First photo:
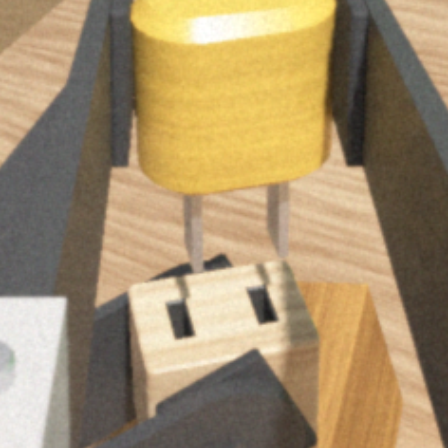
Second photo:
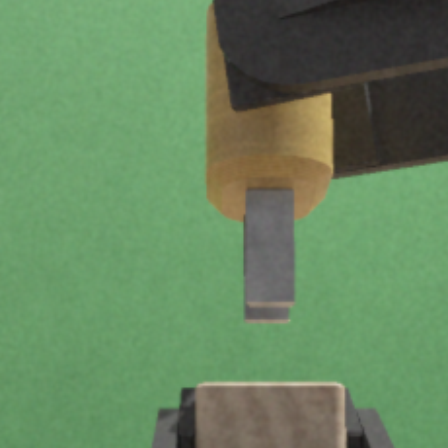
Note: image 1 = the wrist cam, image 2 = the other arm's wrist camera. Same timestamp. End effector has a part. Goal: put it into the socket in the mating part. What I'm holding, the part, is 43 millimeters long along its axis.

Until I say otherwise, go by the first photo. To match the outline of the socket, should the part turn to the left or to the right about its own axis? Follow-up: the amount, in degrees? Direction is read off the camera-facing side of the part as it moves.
0 degrees
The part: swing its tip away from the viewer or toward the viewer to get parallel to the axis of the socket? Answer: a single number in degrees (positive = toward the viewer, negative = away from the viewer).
0
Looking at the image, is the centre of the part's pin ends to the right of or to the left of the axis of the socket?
Right
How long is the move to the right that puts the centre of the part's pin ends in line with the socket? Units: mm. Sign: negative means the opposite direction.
-2.3
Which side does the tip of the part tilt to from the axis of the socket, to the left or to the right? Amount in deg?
0 degrees
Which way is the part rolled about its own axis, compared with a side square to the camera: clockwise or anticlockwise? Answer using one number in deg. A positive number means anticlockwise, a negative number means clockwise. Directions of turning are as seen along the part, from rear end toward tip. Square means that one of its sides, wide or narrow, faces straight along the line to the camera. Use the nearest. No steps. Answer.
14
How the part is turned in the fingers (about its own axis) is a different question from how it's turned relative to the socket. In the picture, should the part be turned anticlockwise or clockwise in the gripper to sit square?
clockwise
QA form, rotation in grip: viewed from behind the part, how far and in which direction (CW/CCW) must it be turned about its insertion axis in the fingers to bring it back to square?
12° CW
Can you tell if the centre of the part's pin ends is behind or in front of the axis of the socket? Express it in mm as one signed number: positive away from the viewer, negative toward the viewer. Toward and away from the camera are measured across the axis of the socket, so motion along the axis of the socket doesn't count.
-0.1
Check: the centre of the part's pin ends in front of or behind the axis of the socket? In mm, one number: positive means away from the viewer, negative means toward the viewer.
-0.1
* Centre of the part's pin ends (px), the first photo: [236, 252]
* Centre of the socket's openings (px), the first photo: [221, 311]
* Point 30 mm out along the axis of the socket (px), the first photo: [218, 143]
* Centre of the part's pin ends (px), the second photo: [268, 315]
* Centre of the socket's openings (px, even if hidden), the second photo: [265, 395]
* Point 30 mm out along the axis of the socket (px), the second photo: [263, 175]
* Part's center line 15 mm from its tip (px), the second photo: [267, 207]
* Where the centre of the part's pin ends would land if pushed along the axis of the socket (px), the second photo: [269, 397]
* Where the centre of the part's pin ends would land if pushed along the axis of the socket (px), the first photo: [236, 311]
